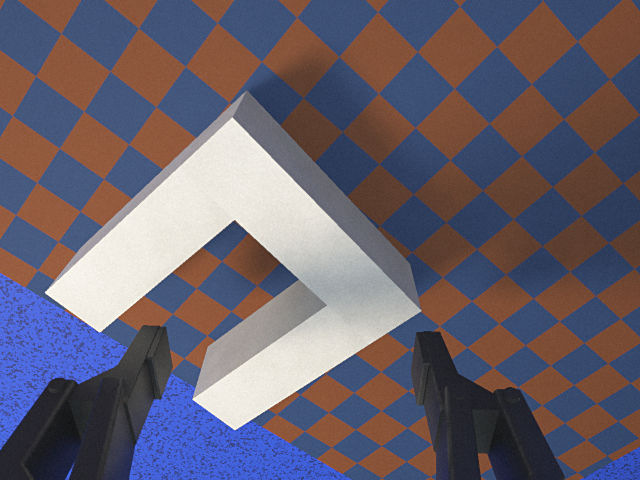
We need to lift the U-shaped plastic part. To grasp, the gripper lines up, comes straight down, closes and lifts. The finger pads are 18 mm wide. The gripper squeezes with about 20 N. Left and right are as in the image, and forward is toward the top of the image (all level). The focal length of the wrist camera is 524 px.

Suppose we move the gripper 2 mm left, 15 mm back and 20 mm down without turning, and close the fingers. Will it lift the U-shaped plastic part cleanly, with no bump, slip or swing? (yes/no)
yes
